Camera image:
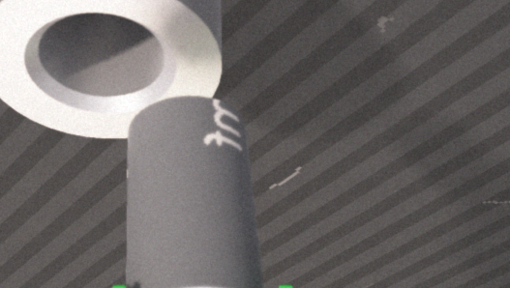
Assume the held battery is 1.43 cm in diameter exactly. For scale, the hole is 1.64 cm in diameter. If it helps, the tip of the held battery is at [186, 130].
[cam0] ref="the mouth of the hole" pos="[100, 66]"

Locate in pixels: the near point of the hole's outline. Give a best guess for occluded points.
[101, 21]
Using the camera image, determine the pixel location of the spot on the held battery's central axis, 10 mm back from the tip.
[190, 201]
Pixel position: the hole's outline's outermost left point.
[36, 61]
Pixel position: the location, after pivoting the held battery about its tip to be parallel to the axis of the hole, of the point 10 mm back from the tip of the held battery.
[184, 201]
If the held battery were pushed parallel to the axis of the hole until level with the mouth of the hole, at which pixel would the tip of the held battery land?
[188, 69]
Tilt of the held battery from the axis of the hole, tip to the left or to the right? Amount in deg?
3.8° left
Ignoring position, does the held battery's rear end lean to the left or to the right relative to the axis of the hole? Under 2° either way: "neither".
right
